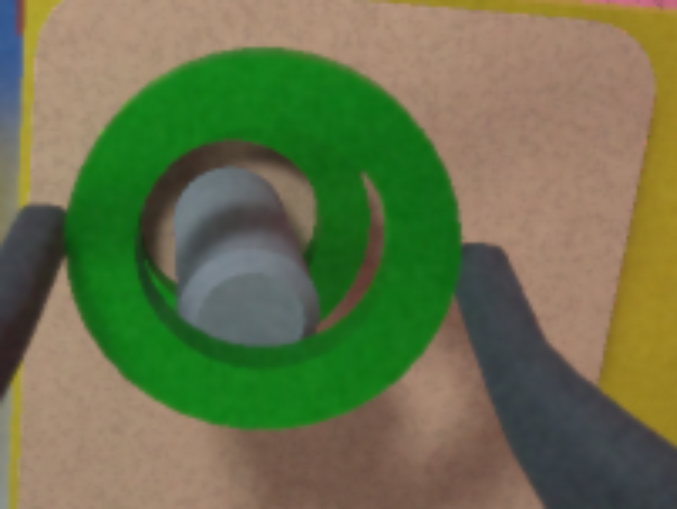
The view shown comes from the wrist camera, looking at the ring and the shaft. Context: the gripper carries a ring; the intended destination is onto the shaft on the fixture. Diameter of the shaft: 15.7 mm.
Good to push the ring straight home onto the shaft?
No. Swing the ring's tail end 5 degrees right, pivoting on its leading end. Move the ring 3.5 mm left and 10.4 mm farther from the camera. Then slide it straight on.
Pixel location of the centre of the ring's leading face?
x=262, y=234
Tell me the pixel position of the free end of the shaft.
x=250, y=323
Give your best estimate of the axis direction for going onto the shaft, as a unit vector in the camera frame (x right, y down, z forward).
[-0.10, -0.26, 0.96]
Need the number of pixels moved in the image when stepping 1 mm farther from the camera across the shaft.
8.5
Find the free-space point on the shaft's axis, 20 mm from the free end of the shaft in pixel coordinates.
x=271, y=422
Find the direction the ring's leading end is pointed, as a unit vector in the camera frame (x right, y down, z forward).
[0.00, -0.25, 0.97]
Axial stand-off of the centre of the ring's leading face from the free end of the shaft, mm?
2.0 mm
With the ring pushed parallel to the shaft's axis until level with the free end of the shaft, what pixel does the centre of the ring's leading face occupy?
x=260, y=227
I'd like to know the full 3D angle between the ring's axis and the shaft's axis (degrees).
5 degrees
